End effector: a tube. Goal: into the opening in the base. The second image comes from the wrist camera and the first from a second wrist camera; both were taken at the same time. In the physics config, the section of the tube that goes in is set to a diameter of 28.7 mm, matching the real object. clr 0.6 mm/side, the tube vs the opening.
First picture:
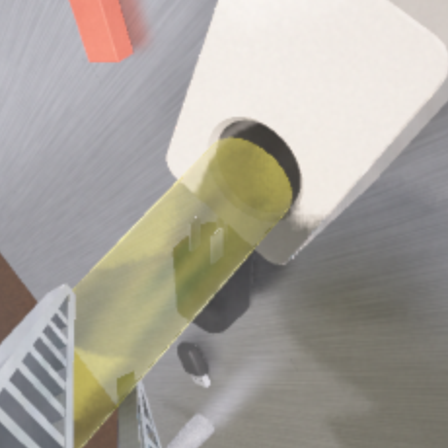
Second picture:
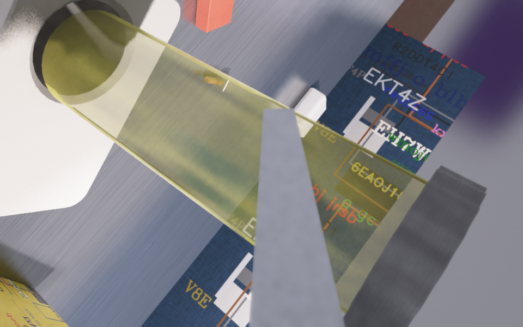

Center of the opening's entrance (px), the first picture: [252, 172]
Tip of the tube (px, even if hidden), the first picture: [249, 178]
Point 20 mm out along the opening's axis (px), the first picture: [207, 208]
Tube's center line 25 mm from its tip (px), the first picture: [196, 235]
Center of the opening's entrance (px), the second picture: [88, 53]
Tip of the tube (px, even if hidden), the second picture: [90, 60]
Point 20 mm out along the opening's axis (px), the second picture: [135, 89]
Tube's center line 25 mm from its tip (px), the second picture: [149, 97]
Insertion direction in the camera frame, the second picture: [-0.77, -0.57, 0.29]
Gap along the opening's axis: 3.1 mm
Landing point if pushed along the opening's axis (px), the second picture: [84, 55]
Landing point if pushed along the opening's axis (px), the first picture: [256, 172]

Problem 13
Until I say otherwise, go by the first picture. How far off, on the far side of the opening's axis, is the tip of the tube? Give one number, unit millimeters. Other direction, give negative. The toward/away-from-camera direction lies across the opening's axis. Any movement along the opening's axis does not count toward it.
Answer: -1.0

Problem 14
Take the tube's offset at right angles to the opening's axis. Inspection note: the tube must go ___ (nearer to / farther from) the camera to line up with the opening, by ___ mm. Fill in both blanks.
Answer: Farther from, 1.0 mm

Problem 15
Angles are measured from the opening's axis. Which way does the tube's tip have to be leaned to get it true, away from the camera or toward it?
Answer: Away

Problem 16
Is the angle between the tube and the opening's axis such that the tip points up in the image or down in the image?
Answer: Up

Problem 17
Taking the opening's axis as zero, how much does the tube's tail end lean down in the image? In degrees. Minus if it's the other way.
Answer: 7

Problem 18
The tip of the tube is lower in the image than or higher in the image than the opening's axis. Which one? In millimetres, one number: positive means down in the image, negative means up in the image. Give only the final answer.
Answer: 0.9
